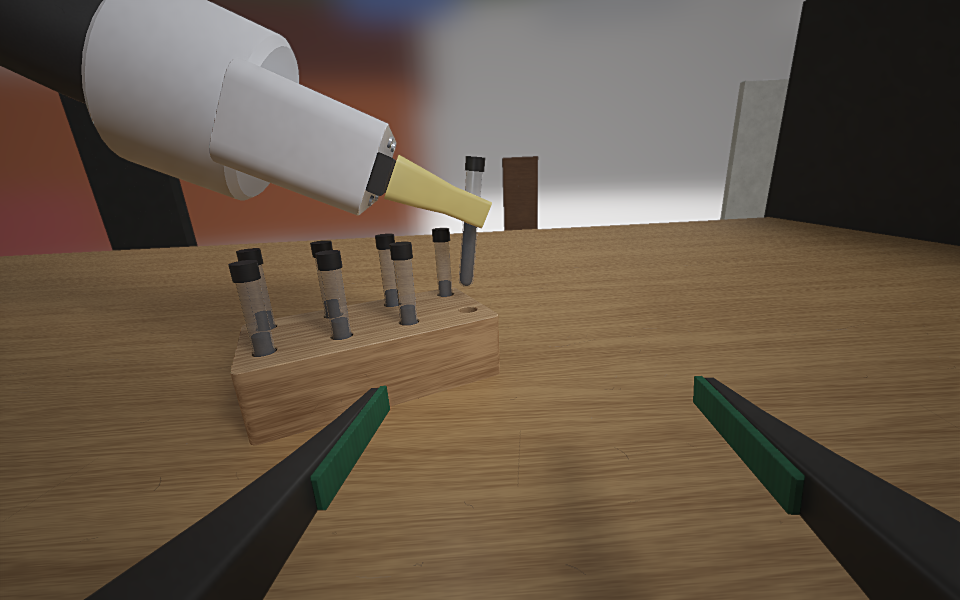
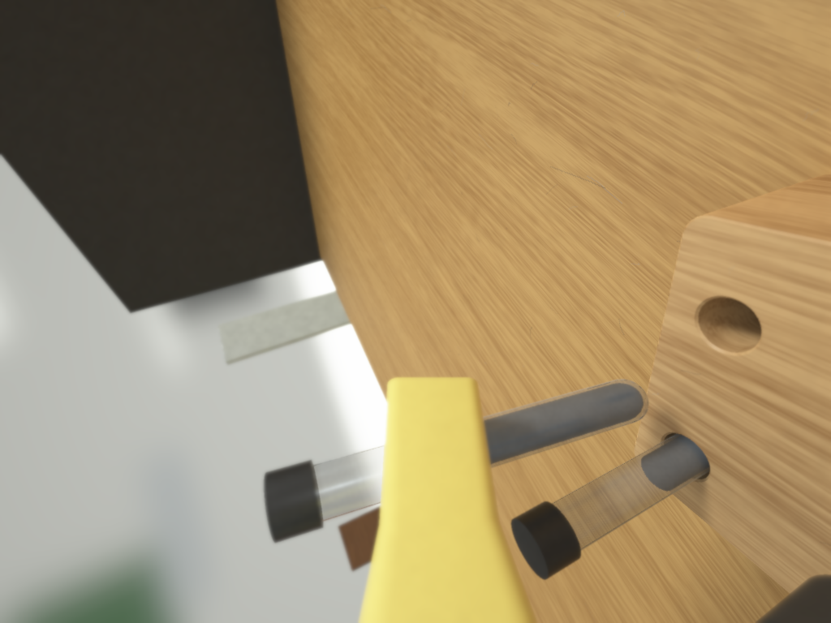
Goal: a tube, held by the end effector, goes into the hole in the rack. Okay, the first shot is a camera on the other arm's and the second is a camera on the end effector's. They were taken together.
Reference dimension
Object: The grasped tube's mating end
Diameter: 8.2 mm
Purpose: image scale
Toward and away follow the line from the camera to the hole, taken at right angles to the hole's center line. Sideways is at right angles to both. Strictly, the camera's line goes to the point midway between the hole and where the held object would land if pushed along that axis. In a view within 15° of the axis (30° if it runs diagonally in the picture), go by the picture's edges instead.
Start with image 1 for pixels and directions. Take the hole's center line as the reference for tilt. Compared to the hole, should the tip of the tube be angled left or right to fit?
Right.
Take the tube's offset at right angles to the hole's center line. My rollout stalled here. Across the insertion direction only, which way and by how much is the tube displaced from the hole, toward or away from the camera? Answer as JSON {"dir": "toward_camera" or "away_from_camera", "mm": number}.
{"dir": "away_from_camera", "mm": 18.5}
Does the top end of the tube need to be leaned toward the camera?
No
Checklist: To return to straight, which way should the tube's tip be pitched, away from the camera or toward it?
The tip should be pitched 1.5° toward the camera.
